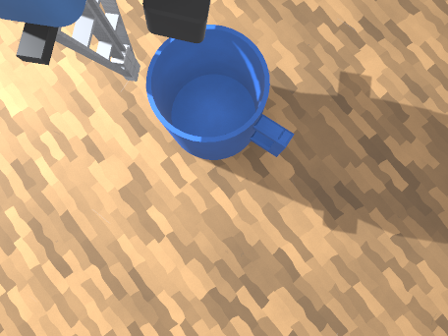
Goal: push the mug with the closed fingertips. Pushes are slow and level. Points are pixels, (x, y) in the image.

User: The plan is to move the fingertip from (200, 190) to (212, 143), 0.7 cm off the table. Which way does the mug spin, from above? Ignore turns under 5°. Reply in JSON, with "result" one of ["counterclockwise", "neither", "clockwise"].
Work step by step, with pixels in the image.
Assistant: In the image, it goes mostly up.
The center of mass is at (217, 107). Projected to the push's height, it's at (218, 116).
The push's line passes through the center of mass.
Pushing up, through the center of mass, slides it with almost no turn.
Answer: {"result": "neither"}
